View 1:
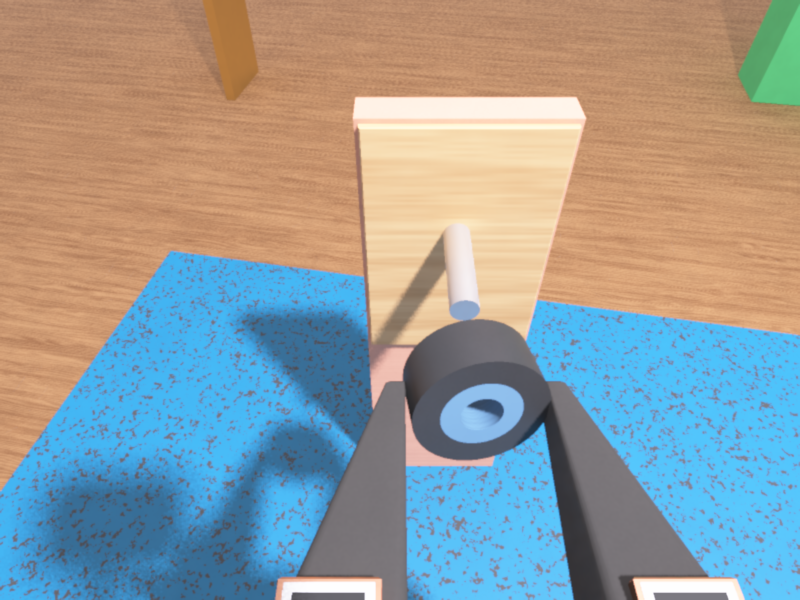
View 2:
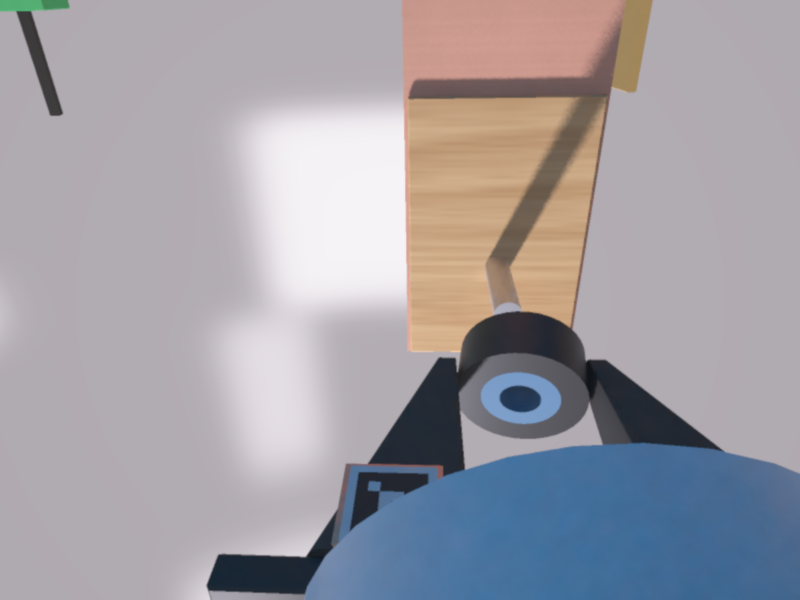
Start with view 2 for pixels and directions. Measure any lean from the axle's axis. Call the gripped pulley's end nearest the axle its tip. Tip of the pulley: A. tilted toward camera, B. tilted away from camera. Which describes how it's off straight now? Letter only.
A
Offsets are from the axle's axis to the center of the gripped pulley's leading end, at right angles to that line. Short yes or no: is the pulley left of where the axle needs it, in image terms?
No
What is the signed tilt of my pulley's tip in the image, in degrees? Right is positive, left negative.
11°
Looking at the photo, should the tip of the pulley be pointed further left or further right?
It should be pointed further left.
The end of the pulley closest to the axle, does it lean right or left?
It leans right.
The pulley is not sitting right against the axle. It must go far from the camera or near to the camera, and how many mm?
Near to the camera, by 0.8 mm.
